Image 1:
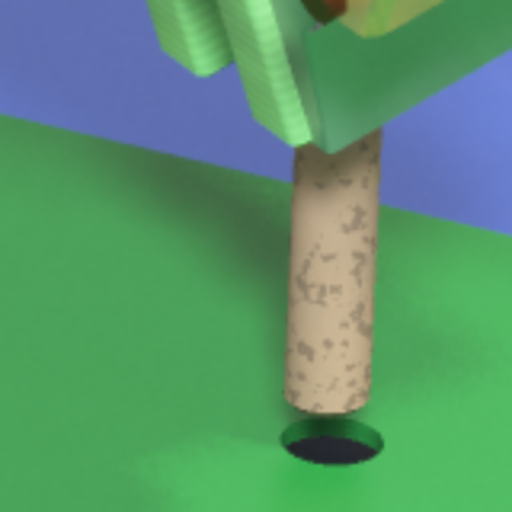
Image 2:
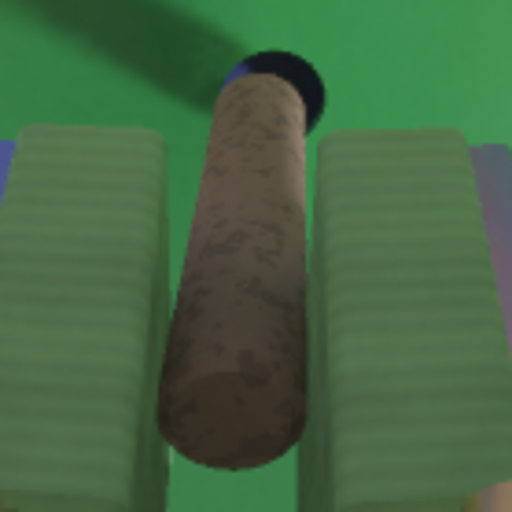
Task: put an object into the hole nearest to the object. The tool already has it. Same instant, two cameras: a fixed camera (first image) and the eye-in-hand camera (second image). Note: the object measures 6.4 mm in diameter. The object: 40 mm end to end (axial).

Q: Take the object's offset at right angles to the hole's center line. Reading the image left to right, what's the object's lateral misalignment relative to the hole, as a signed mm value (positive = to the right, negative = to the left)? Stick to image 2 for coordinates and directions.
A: -1.1 mm

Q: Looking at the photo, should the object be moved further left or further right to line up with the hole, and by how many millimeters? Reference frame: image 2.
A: Further right, 1.1 mm

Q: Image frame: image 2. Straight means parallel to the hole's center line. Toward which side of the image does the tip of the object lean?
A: Right
